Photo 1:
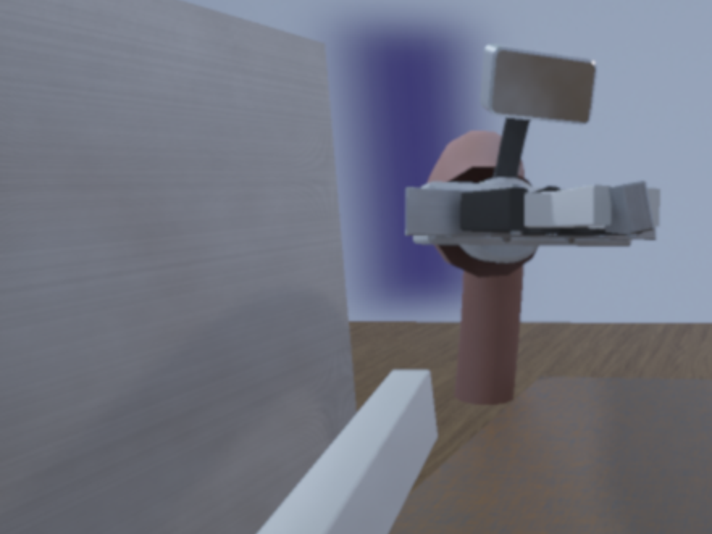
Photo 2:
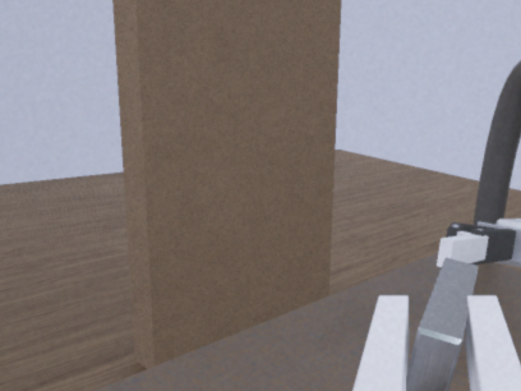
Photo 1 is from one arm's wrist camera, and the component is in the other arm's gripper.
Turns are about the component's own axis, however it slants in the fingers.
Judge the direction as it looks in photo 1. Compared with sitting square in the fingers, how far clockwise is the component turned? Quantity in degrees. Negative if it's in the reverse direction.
-13
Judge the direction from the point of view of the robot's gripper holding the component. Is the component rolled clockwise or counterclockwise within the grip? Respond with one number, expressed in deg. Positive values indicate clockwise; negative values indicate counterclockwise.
+13
